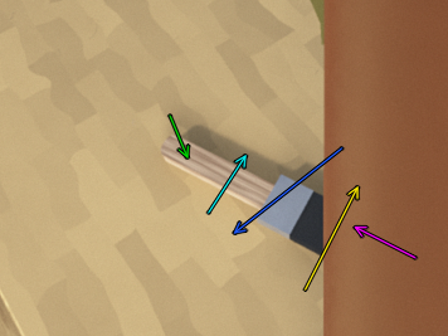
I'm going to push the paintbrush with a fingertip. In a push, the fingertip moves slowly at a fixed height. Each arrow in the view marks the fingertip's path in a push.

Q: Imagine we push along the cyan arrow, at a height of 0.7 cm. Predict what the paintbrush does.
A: It slides, and turns clockwise by about 25° (seen from above).

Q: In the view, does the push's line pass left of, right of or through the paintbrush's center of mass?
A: Left of it

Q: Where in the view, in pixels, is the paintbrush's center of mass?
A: (271, 199)

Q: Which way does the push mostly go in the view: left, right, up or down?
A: up
